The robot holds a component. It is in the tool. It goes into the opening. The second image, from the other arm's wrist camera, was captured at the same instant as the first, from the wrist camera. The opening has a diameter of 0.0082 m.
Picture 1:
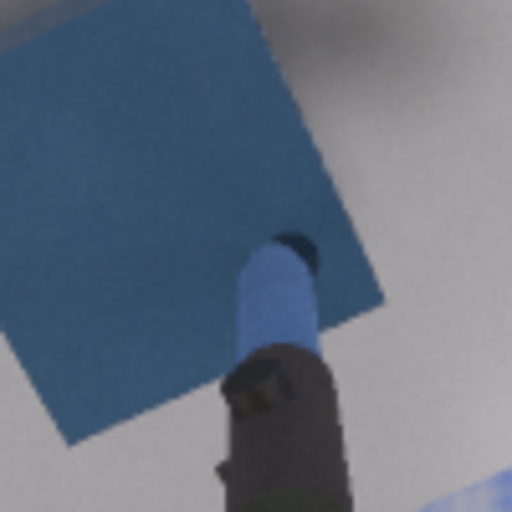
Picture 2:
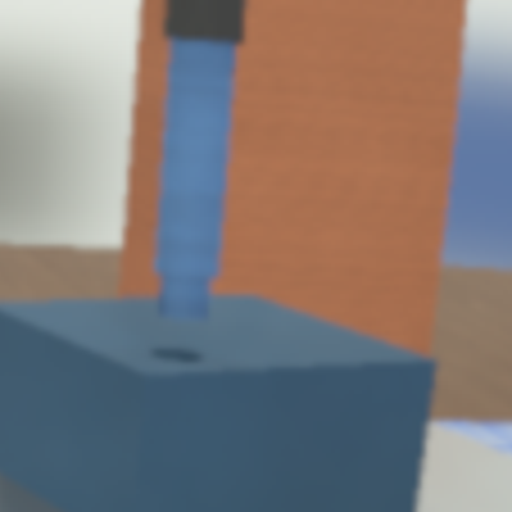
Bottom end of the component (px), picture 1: [274, 269]
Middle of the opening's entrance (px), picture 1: [289, 261]
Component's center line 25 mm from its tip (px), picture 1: [278, 339]
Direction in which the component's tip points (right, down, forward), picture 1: [-0.01, -0.39, 0.92]
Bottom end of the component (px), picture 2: [183, 316]
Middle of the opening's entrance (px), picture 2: [177, 355]
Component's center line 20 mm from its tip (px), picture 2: [193, 180]
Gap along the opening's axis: 5 mm
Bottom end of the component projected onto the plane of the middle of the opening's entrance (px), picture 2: [179, 351]
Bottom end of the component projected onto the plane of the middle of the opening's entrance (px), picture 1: [271, 256]
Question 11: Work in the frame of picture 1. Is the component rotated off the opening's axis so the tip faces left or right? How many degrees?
3 degrees right
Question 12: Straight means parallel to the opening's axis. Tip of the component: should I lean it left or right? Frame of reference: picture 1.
Left.
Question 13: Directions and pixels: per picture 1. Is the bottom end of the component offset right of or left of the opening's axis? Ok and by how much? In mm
2 mm left
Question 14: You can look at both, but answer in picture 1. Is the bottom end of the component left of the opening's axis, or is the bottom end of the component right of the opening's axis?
Left
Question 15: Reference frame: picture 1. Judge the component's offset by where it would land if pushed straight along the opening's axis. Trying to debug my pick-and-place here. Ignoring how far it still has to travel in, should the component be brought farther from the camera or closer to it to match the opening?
Farther
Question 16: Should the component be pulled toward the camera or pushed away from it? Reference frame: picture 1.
pushed
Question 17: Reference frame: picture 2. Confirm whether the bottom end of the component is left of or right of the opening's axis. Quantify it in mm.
0 mm
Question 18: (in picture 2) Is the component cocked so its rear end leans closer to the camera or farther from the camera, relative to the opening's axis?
Farther
